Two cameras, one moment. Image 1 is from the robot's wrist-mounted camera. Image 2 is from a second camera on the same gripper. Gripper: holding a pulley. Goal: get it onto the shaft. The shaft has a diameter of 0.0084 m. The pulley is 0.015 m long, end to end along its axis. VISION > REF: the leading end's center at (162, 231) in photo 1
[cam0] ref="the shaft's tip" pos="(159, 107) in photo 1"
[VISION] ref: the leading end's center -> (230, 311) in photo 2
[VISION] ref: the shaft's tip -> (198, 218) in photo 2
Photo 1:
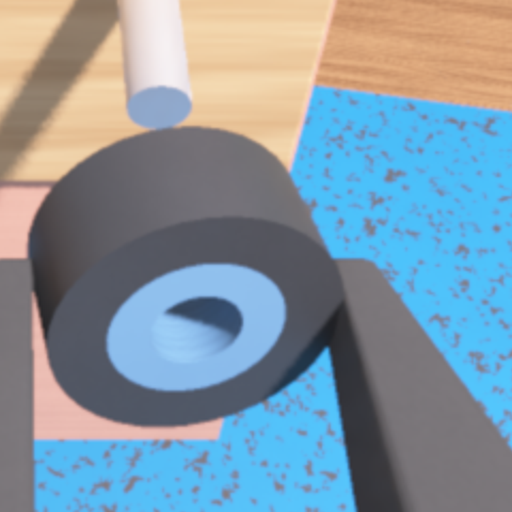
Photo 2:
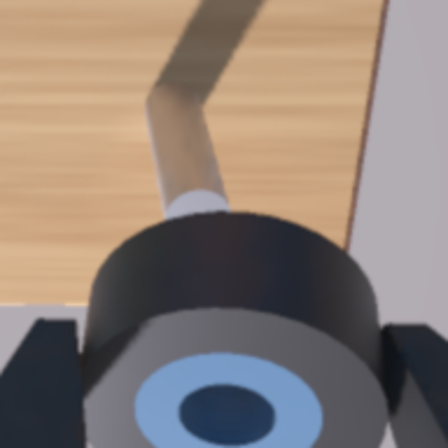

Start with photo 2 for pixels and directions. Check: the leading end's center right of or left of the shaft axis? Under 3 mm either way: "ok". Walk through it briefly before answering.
Leading end at (230, 311), shaft at (198, 218)
Gap along the axis ≈ 19.6 mm
Pushed straight on, it lands at (208, 222)
Its miss has a component of 8.9 px right
Scale that way ≈ 7.98 px/mm
Offset = 8.9 / 7.98 = 1.1 mm
Answer: ok

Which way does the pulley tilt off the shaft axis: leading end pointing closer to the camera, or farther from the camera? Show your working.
Leading end at (230, 311)
10 mm back along its center line: (228, 377)
If it were straight, that would be at (243, 365)
The difference has a component of 10.6 px farther from the camera
At about 7.35 px/mm, that's 10.6 / 7.35 = 1.4 mm
Its rear end leans asin(1.4 / 10) = 8° that way, so its leading end points closer to the camera
Answer: Closer

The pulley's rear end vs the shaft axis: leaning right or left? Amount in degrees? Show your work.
Leading end at (230, 311)
10 mm back along its center line: (228, 377)
If it were straight, that would be at (243, 365)
The difference has a component of 17.7 px left
At about 9.43 px/mm, that's 17.7 / 9.43 = 1.9 mm
Its rear end leans asin(1.9 / 10) = 11° that way, so its leading end points right
Answer: Left, 11 degrees

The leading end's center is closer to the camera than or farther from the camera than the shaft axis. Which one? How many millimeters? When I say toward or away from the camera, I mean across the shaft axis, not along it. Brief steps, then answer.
Photo 2: leading end at (230, 311), shaft at (198, 218)
Photo 1: leading end at (162, 231), shaft at (159, 107)
Let g be the gap along the axis, d the offset away from photo 2's camera, and s the offset to the right in photo 2
s ≈ 1.1 mm
In photo 2 it looks 11.1 mm out along the axis: 0.53 g + 0.85 d - 0.01 s = 11.1
In photo 1 it looks 14.3 mm out along the axis: 0.75 g - 0.66 d + 0.08 s = 14.3
Solving: g = 19.7 mm, d = 0.8 mm
Answer: Farther, 0.8 mm
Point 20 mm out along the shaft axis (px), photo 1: (173, 236)
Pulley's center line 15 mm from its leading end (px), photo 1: (195, 327)
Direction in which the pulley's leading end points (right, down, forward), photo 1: [-0.14, -0.58, 0.80]
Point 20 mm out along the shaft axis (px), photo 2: (219, 309)
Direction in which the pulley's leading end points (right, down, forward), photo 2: [0.19, -0.64, 0.74]
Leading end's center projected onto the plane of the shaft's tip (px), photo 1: (149, 105)

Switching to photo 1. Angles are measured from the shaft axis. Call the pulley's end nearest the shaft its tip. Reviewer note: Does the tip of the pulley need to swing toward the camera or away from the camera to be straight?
The tip needs to swing 10° toward the camera.

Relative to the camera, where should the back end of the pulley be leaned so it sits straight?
Away from the camera
